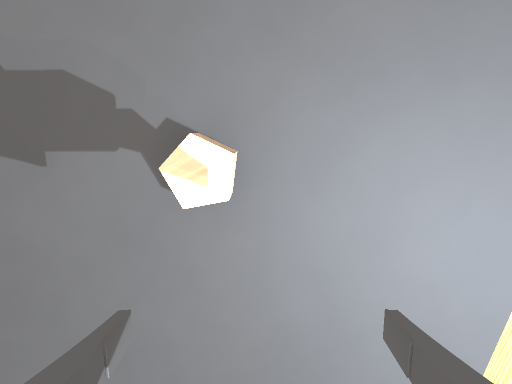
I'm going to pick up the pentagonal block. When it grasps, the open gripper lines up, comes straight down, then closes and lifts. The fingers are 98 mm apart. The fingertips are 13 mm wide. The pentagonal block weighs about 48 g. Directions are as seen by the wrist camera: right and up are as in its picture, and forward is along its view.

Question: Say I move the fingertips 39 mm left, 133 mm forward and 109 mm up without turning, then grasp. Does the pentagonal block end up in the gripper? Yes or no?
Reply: No
